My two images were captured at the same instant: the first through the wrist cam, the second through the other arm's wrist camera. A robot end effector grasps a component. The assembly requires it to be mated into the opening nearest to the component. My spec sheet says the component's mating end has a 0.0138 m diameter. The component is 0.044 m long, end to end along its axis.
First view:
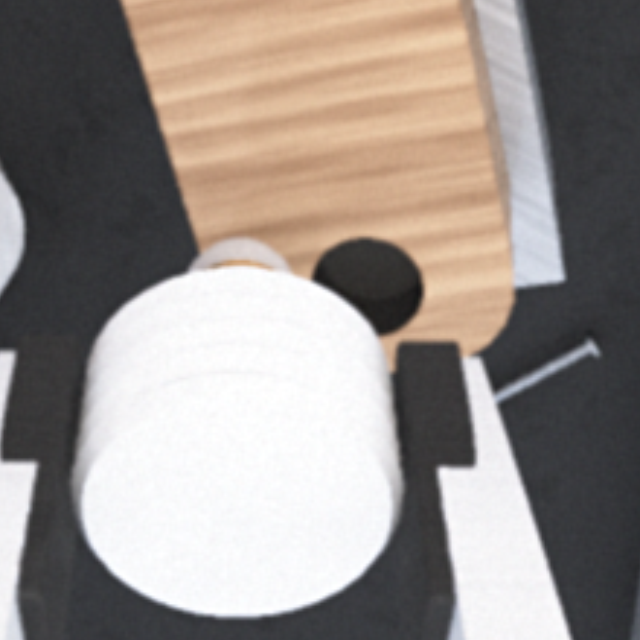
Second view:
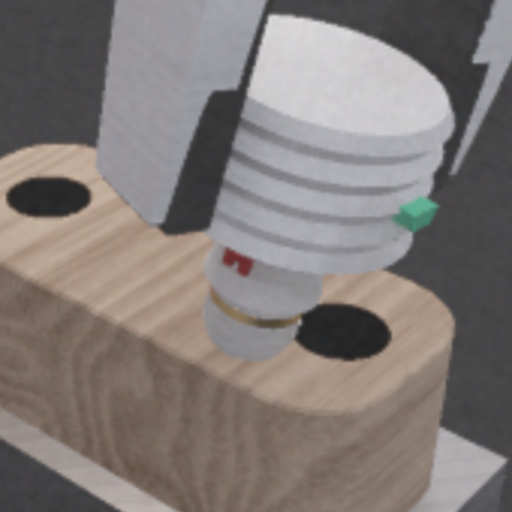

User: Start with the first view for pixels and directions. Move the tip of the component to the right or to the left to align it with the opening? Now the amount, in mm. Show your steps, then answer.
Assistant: Tip at (240, 272), opening at (367, 288)
Gap along the axis ≈ 3.4 mm
Pushed straight in, it lands at (244, 260)
Its miss has a component of 126.2 px to the left
Scale that way ≈ 7.58 px/mm
Offset = 126.2 / 7.58 = 16.6 mm
So: right, 16.6 mm

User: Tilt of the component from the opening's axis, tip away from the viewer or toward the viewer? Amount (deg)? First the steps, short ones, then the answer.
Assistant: If it were straight, the component would be seen about 30° from end-on
It's seen about 36° from end-on
Its back end leans 36 - 30 = 6° away from the viewer, so its tip points toward the viewer
So: toward, 6°

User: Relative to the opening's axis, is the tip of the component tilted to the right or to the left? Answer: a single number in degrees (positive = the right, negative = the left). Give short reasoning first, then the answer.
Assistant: Tip at (240, 272)
30 mm back along its center line: (237, 429)
If it were straight, that would be at (196, 401)
The difference has a component of 45.9 px to the right
At about 8.95 px/mm, that's 45.9 / 8.95 = 5.1 mm
Its back end leans asin(5.1 / 30) = 10° that way, so its tip points to the left
So: -10

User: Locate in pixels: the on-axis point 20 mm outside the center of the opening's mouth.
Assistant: (353, 369)

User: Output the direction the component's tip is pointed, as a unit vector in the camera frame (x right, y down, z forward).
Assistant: [0.00, -0.68, 0.74]

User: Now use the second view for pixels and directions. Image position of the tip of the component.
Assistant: (244, 337)

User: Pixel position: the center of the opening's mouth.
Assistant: (340, 330)

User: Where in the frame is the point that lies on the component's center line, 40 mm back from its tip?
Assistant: (319, 95)

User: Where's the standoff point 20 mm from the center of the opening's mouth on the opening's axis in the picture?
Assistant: (352, 216)

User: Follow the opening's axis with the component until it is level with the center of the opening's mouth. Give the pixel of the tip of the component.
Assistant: (242, 357)
